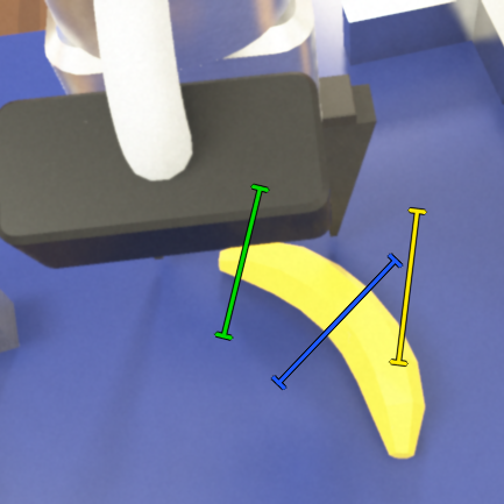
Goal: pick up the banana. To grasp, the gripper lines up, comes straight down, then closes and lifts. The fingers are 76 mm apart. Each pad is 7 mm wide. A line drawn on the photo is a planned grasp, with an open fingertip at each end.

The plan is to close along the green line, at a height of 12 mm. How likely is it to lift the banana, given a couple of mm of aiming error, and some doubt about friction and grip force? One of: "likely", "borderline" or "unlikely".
unlikely
